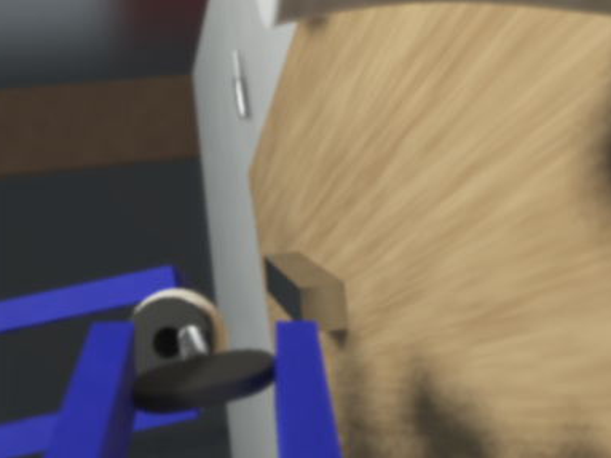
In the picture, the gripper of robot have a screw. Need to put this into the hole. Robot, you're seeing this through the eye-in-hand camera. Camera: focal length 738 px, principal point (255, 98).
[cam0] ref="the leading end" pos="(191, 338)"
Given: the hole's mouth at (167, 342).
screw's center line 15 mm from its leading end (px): (200, 367)
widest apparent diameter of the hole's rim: 33 px
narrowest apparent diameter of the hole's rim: 31 px
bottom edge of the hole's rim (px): (167, 359)
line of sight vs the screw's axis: 14°
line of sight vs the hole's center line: 6°
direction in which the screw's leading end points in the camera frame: [-0.16, 0.07, 0.98]
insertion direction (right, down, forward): [-0.02, 0.29, 0.96]
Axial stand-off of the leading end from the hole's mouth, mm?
Hard to tell from nearly end-on: about 0 to 7 mm. A side view would settle it.
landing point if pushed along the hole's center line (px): (192, 338)
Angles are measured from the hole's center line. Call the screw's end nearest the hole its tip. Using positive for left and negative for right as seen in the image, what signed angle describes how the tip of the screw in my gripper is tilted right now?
8°
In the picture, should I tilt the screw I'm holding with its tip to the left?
No
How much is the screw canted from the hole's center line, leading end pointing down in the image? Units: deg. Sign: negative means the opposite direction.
-13
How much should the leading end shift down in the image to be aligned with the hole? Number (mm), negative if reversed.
0.5
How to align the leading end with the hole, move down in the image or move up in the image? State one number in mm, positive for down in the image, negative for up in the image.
0.5
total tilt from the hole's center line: 15°
